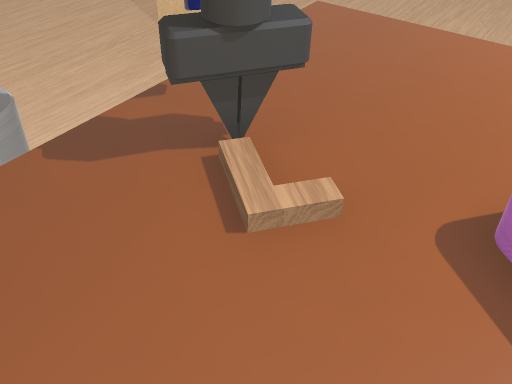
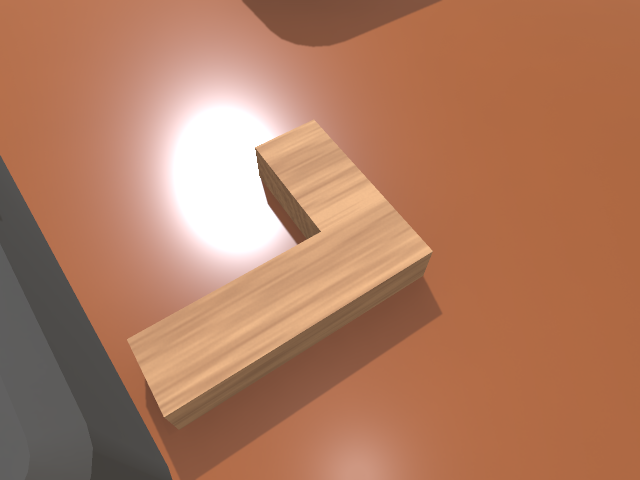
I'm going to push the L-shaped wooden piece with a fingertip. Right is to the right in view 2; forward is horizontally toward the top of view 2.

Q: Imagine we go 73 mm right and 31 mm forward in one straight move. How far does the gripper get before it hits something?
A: About 13 mm
